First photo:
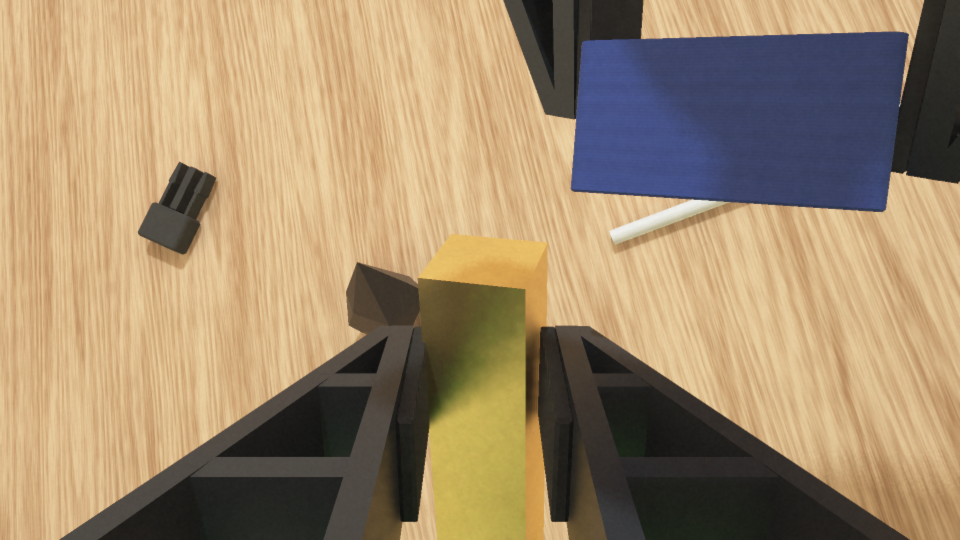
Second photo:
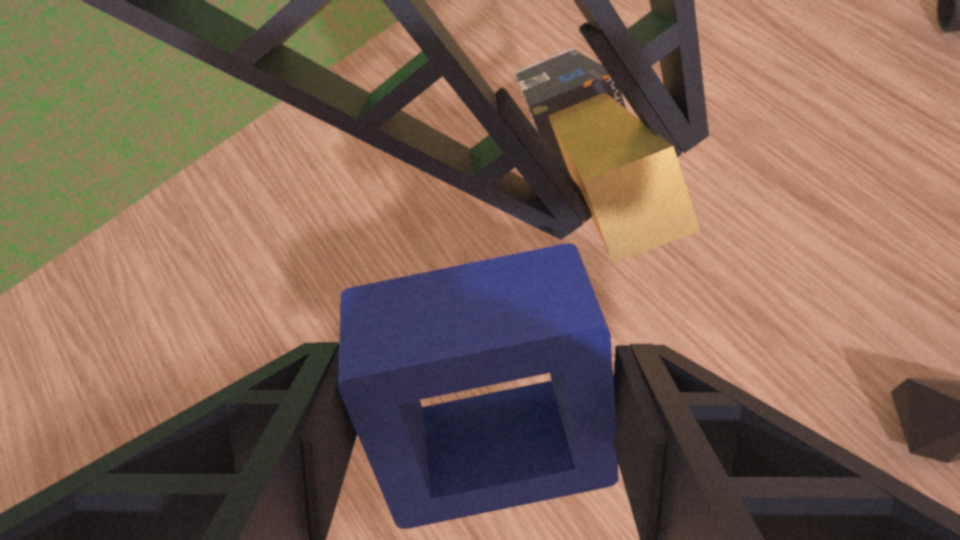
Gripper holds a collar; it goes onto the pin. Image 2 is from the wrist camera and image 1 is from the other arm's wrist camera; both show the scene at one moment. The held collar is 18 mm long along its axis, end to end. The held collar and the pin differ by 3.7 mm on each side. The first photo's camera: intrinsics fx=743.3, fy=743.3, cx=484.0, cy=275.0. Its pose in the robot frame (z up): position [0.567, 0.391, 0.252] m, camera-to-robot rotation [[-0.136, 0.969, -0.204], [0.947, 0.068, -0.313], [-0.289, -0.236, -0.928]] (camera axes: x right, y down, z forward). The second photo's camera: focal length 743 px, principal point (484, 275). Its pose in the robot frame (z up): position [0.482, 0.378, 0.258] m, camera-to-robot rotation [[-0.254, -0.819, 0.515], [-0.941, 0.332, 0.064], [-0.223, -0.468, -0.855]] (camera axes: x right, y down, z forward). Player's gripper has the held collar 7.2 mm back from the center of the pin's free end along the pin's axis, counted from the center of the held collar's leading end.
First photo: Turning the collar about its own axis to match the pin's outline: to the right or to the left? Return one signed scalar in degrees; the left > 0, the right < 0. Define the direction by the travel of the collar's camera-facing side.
-12

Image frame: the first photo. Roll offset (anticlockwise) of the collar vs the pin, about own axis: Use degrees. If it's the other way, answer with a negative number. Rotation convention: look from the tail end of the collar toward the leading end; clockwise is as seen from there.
-12

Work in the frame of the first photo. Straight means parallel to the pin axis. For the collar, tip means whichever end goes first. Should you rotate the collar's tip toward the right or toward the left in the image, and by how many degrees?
Toward the right, 2°

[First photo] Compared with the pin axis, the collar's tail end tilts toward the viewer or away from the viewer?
away

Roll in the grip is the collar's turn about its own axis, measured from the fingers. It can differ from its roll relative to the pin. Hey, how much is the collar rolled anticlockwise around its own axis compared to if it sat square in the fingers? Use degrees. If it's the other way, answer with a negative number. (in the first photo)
9

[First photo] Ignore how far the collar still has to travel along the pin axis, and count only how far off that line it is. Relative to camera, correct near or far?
Near

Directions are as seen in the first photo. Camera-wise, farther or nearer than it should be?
Farther
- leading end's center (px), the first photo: (735, 201)
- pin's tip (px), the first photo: (485, 259)
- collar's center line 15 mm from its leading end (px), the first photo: (747, 85)
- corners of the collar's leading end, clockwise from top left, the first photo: (566, 191), (642, 194), (880, 210), (885, 212)
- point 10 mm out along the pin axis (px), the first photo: (483, 189)
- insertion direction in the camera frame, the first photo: [0.03, 0.89, 0.45]
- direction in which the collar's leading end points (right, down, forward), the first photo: [-0.06, 0.99, 0.13]
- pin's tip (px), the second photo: (642, 206)
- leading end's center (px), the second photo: (476, 348)
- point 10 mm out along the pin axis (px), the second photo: (656, 224)
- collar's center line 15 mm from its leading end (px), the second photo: (489, 423)
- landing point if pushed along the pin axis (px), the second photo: (476, 329)
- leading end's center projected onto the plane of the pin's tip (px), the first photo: (728, 250)

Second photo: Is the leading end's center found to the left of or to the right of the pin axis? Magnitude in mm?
left, 30.5 mm

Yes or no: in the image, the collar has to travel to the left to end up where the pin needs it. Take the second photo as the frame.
No
